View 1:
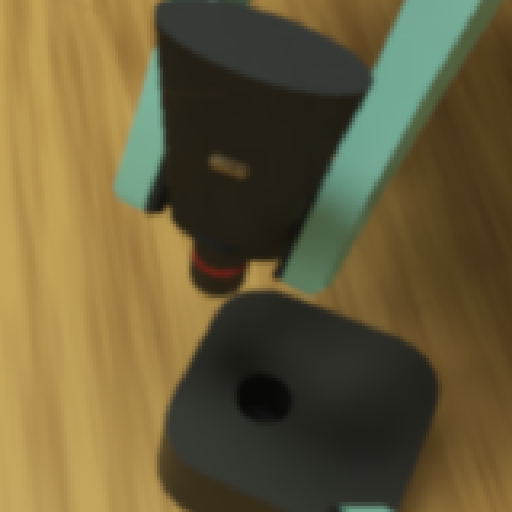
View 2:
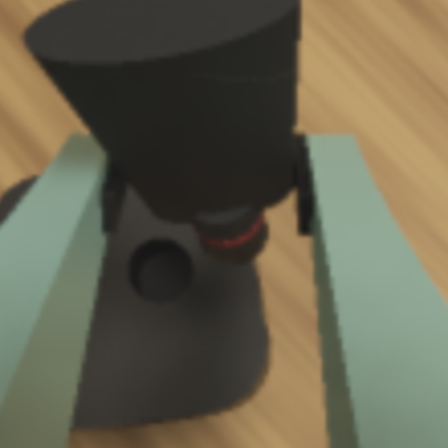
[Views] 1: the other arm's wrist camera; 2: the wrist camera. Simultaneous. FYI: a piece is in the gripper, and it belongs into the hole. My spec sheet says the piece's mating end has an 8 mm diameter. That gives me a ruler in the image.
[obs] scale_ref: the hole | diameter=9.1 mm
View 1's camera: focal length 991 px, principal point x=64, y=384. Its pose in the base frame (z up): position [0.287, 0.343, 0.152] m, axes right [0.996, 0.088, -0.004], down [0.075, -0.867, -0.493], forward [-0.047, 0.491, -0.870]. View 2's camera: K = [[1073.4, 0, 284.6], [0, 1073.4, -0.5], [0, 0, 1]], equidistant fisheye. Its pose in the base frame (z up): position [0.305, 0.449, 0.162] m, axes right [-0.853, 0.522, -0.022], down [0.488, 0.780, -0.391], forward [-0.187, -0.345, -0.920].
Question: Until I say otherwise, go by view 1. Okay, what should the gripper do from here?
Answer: Tilt the piece's rear end 10° away from the camera, pivoting on its lower end. Move the piece 11.4 mm right and 3.1 mm toward the camera. Then guide it straight in.
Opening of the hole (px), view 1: x=263, y=398
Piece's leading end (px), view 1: x=217, y=273
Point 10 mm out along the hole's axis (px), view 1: x=275, y=365
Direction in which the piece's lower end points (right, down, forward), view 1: [0.06, 0.34, 0.94]
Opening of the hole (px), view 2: x=160, y=270
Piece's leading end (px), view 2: x=234, y=234
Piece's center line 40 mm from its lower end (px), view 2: x=176, y=64
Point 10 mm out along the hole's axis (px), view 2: x=149, y=258
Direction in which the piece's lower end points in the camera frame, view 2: [0.08, 0.54, 0.84]
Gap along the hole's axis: 24.1 mm
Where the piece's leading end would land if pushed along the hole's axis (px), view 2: x=246, y=266
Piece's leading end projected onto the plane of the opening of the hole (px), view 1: x=197, y=362
